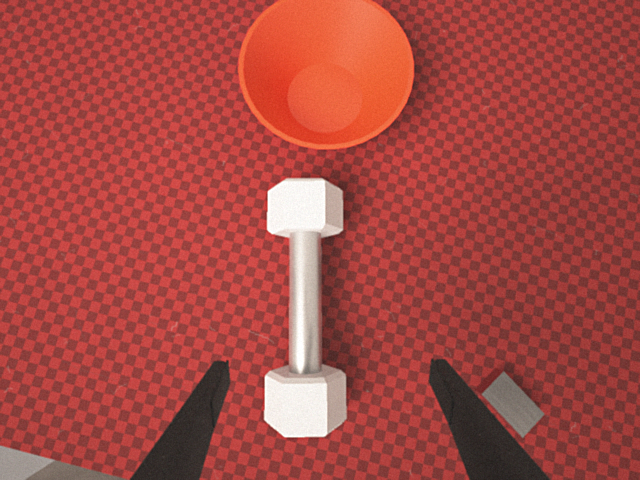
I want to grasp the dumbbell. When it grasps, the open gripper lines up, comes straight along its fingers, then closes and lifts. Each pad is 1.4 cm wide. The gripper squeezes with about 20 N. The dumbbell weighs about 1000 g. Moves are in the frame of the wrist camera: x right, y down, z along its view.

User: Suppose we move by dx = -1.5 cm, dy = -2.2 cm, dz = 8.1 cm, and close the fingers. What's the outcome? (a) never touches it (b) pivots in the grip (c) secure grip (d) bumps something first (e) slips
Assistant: c

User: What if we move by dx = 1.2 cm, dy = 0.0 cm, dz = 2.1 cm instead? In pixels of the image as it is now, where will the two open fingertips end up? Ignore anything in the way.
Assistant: (260, 357) and (438, 356)

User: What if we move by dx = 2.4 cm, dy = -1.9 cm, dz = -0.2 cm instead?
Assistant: (276, 335) and (478, 334)

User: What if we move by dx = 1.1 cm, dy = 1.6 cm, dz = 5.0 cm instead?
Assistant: (266, 367) and (422, 365)

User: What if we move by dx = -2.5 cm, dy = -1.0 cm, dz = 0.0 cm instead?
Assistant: (179, 351) and (380, 350)
